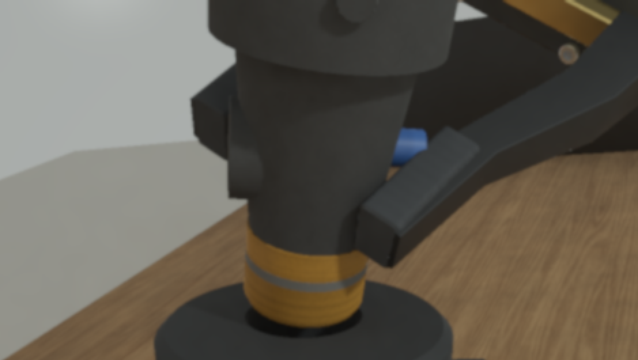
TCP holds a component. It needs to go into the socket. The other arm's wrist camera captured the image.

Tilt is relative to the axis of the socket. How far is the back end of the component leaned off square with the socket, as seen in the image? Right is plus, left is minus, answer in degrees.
6°
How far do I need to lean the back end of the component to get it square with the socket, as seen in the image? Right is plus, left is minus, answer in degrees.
-6°
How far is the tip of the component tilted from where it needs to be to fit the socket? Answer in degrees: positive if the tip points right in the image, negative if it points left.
-6°
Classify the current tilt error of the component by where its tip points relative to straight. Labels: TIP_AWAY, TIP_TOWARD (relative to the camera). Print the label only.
TIP_AWAY
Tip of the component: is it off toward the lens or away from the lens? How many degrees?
Away from the lens, 13°
